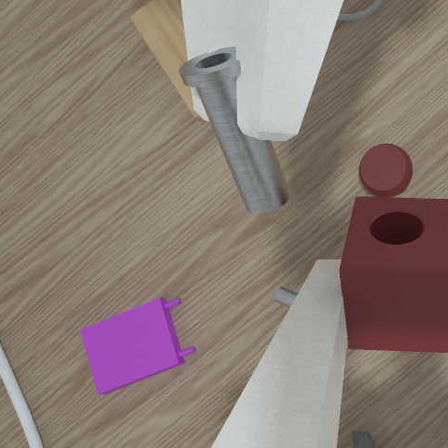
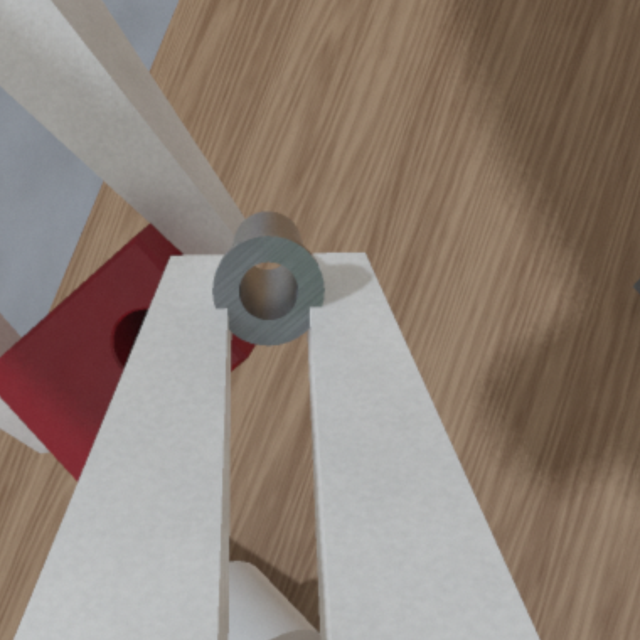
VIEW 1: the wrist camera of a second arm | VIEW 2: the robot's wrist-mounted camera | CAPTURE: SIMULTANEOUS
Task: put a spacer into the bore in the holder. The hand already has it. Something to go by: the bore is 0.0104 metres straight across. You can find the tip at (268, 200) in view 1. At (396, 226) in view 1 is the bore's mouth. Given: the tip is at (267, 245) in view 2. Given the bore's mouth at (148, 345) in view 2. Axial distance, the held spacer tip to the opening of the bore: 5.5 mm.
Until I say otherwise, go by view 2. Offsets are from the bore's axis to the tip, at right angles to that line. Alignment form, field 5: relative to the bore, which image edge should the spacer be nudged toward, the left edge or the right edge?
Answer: Left edge

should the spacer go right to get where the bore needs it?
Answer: no
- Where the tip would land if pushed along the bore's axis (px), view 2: (275, 235)
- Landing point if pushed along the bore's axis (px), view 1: (272, 223)

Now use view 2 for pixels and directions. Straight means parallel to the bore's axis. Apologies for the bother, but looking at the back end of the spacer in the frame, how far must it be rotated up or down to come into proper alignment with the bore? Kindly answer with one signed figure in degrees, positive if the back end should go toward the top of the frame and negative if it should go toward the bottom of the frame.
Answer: -4°

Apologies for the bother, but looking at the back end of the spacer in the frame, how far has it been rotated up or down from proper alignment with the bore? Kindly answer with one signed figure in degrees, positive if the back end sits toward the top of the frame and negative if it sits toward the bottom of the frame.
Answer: +4°
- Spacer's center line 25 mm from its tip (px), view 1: (220, 77)
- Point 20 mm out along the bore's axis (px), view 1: (393, 137)

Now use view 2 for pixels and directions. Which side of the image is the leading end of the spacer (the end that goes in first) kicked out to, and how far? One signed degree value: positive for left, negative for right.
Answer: 11°

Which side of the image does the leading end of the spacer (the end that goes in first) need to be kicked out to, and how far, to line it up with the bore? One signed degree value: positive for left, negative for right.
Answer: -11°
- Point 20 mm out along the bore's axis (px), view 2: (102, 397)
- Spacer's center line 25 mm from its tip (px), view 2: (268, 285)

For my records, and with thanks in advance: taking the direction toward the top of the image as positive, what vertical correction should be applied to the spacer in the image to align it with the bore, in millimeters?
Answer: -16.7 mm
